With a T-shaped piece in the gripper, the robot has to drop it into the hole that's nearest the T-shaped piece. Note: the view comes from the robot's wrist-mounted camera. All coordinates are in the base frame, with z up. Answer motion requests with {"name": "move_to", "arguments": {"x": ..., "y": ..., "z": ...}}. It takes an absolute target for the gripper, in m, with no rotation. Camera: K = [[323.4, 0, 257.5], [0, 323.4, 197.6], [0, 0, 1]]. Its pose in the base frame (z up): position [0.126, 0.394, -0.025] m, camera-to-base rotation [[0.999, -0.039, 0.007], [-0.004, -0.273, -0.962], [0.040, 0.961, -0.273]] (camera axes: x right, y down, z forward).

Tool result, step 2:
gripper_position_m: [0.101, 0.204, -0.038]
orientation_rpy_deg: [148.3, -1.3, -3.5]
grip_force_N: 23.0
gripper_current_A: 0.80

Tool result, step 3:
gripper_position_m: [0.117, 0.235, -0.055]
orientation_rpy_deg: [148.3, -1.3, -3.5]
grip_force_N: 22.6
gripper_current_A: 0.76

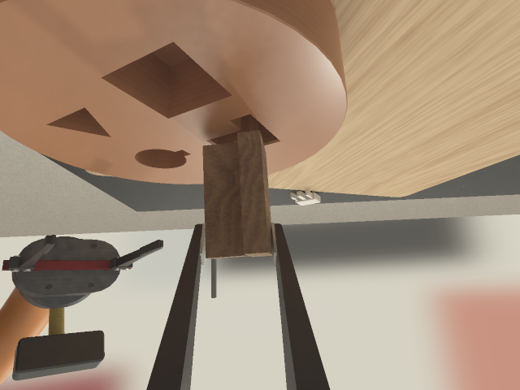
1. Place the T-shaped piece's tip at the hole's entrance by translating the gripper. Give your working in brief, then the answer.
Now at [0.117, 0.235, -0.055]
Move by [0.003, 0.002, -0.004]
x: 0.117 + 0.003 = 0.120
y: 0.235 + 0.002 = 0.237
z: -0.055 - 0.004 = -0.059
So: {"name": "move_to", "arguments": {"x": 0.120, "y": 0.237, "z": -0.059}}

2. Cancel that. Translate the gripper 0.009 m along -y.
{"name": "move_to", "arguments": {"x": 0.117, "y": 0.226, "z": -0.055}}
